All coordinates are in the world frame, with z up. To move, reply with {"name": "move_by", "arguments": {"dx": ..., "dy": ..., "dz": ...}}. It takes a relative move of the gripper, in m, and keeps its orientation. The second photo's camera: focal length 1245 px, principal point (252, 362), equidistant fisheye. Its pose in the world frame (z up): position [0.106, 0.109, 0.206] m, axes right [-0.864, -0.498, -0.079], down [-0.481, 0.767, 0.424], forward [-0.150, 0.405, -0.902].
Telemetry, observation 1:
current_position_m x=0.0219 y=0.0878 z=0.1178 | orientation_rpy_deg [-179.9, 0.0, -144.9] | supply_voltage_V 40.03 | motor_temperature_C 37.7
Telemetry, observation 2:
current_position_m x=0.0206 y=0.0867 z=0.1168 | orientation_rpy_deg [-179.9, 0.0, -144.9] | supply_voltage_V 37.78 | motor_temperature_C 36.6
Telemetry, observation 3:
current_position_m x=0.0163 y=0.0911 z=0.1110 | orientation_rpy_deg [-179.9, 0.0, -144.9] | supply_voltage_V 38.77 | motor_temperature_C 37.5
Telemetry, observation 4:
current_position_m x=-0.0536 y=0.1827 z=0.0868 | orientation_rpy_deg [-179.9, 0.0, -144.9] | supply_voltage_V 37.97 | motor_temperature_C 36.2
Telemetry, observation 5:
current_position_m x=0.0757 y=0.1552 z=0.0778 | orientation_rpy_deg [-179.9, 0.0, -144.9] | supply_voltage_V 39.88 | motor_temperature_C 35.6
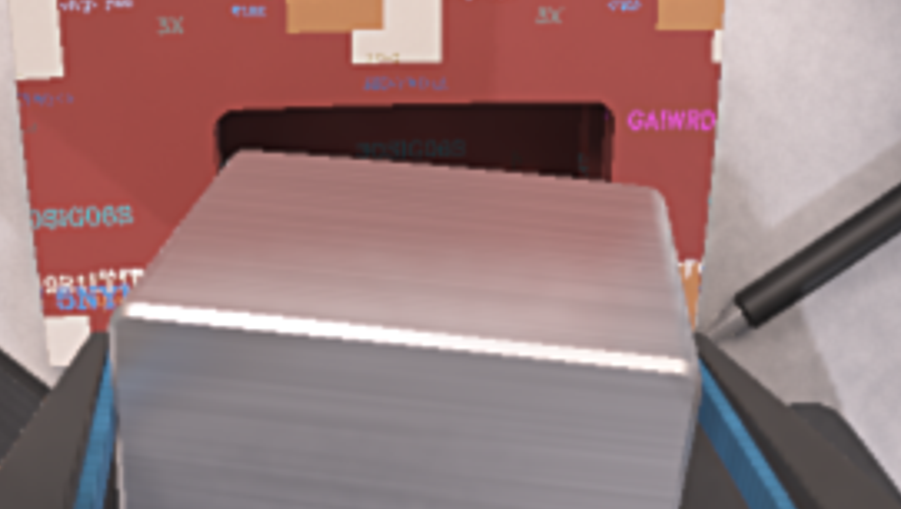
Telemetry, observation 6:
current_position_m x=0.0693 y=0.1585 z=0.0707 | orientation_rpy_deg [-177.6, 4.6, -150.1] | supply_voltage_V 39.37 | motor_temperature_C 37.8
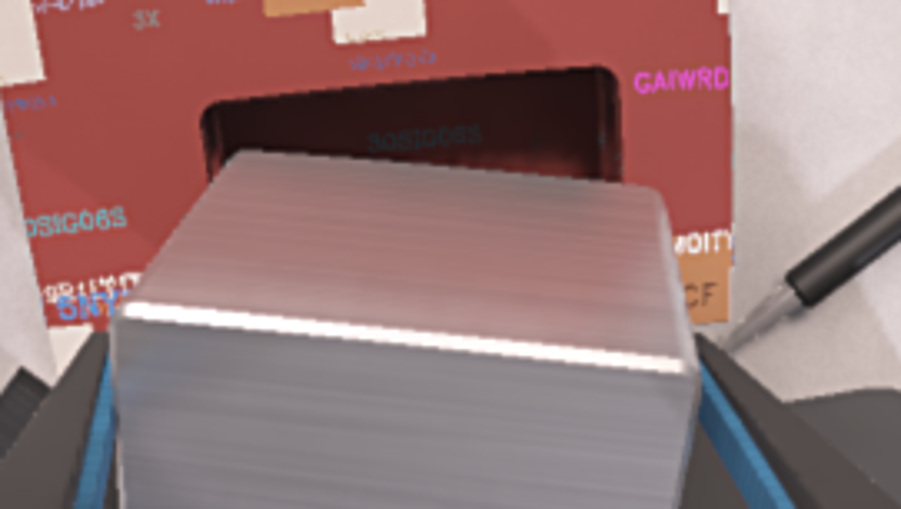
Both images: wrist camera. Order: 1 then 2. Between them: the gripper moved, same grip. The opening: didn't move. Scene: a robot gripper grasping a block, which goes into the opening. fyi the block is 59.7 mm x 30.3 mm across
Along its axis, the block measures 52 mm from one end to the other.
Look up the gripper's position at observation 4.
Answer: x=-0.0536 y=0.1827 z=0.0868
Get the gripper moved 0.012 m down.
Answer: {"name": "move_by", "arguments": {"dx": 0.0000, "dy": 0.0000, "dz": -0.0120}}
